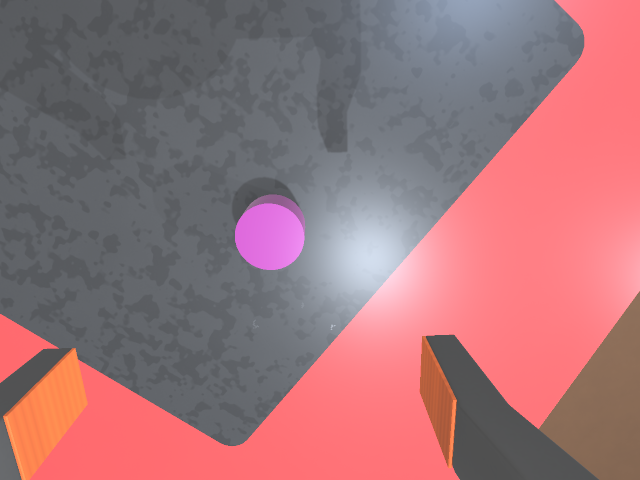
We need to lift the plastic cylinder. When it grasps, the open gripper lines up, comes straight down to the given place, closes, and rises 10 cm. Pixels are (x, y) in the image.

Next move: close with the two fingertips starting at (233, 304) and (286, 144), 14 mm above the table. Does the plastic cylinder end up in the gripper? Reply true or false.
true
